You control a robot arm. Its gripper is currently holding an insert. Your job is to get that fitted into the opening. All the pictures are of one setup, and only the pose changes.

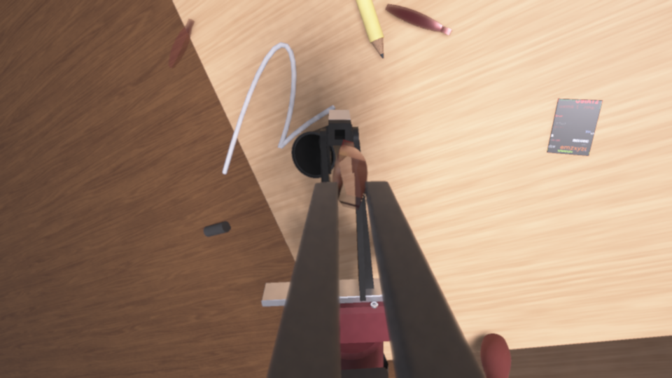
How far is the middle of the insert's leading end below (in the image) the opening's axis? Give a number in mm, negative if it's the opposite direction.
0.0
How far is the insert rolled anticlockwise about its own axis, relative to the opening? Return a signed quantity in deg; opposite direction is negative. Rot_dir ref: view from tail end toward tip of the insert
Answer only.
-15
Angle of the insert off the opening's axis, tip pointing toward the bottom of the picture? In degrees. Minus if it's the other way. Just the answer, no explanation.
0
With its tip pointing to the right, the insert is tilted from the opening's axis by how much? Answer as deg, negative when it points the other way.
0
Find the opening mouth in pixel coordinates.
x=339, y=134
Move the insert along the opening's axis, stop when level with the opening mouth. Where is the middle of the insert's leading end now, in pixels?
x=345, y=134
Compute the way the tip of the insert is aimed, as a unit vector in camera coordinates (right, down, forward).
[0.00, -0.39, 0.92]

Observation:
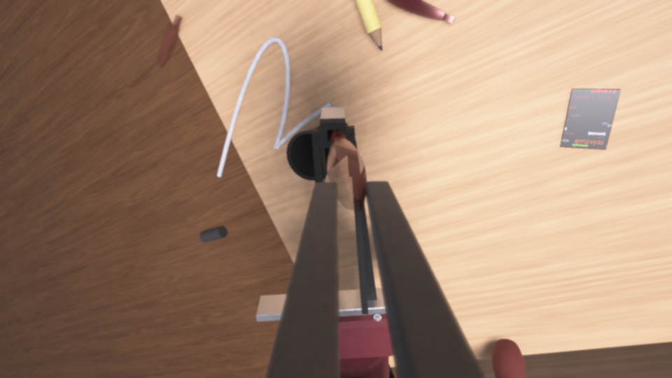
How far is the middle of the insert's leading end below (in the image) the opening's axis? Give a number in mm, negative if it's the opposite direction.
0.0
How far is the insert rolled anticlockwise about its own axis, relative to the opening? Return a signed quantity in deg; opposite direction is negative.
-21
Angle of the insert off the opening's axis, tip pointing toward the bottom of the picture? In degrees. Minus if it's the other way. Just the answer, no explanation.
-5
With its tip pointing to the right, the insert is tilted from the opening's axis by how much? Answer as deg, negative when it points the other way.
-5
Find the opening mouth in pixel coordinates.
x=333, y=135
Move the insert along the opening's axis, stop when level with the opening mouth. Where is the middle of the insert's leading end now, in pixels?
x=337, y=135
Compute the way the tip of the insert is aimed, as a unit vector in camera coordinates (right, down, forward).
[-0.08, -0.47, 0.88]

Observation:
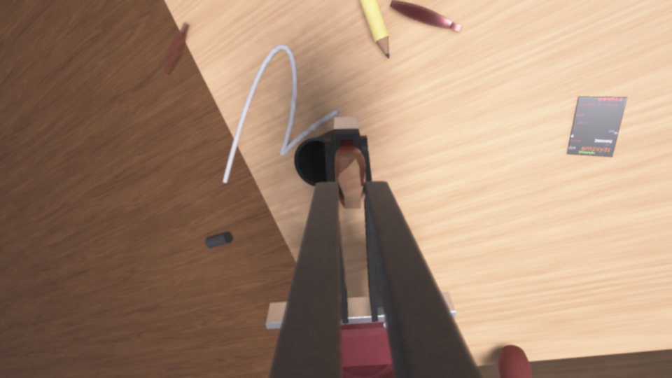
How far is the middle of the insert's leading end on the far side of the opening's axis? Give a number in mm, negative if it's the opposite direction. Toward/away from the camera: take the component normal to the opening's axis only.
0.0
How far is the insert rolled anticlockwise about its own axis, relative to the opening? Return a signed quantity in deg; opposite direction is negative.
0
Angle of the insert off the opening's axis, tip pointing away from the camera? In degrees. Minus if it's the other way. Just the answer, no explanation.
0
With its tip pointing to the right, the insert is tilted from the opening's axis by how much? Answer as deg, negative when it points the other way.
0
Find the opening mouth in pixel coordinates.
x=347, y=145
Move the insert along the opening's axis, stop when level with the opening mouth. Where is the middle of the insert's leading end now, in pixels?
x=347, y=145
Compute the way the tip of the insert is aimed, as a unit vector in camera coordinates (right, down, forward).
[0.00, -0.39, 0.92]

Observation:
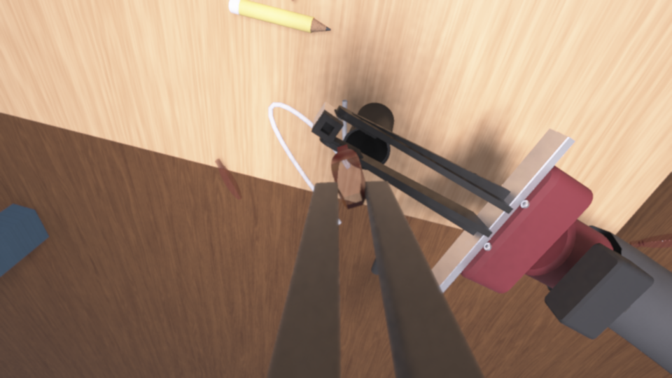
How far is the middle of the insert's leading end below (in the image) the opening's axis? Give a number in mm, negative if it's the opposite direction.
6.2
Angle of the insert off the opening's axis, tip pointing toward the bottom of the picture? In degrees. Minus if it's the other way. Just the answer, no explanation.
2
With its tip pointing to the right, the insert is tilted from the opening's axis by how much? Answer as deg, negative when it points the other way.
-1
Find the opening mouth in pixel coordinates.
x=327, y=128
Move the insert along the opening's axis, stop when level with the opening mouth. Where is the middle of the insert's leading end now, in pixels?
x=342, y=141
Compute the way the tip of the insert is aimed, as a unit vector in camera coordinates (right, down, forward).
[-0.03, -0.35, 0.94]

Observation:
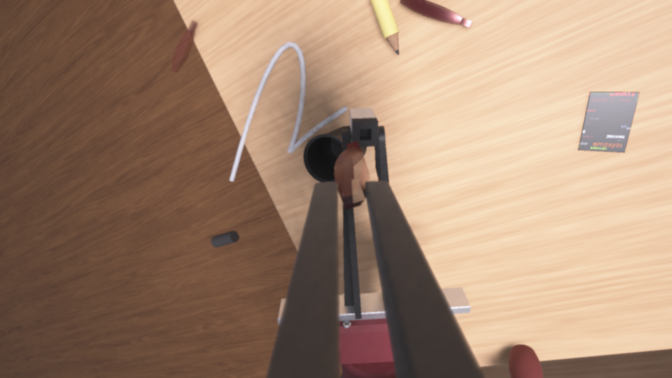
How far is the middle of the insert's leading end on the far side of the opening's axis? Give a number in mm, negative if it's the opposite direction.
4.2
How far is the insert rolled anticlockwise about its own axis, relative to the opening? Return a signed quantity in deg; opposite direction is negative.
18
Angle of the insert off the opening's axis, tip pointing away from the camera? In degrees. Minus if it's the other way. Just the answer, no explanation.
1
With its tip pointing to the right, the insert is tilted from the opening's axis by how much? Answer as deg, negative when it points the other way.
3
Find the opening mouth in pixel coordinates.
x=365, y=134
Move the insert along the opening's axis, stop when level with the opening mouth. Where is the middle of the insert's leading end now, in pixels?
x=353, y=146
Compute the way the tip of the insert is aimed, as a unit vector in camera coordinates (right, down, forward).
[0.06, -0.38, 0.92]

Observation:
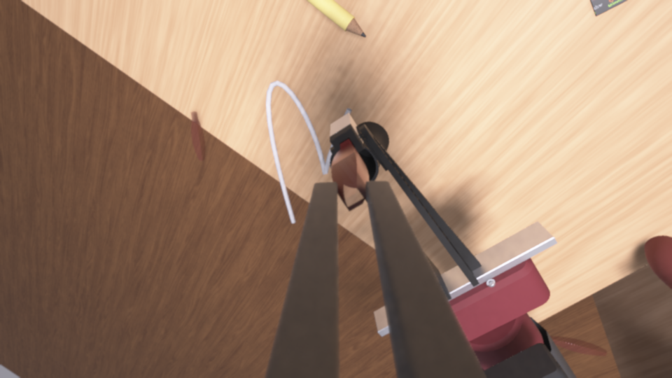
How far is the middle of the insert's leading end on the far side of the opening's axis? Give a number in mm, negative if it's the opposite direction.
0.0
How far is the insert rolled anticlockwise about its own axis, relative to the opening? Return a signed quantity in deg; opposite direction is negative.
0
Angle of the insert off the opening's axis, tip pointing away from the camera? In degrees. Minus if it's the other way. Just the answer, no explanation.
0
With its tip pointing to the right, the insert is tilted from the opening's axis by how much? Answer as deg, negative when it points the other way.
0
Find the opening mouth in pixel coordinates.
x=347, y=145
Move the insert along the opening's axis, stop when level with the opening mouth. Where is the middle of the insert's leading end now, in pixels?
x=347, y=145
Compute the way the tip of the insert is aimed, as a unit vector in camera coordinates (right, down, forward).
[0.00, -0.39, 0.92]

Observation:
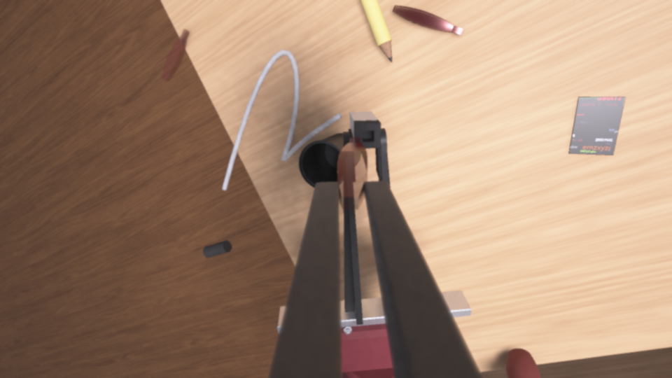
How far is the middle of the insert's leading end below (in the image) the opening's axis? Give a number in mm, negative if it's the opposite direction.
2.4
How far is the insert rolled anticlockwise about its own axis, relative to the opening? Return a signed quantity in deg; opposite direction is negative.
0
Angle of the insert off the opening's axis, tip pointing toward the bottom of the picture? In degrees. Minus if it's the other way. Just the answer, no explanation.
-4
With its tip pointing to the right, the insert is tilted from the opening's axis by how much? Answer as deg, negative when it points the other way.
6
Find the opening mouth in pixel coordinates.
x=368, y=136
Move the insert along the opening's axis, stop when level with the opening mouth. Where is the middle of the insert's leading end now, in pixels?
x=355, y=141
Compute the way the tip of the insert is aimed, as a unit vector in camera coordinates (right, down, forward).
[0.07, -0.42, 0.90]
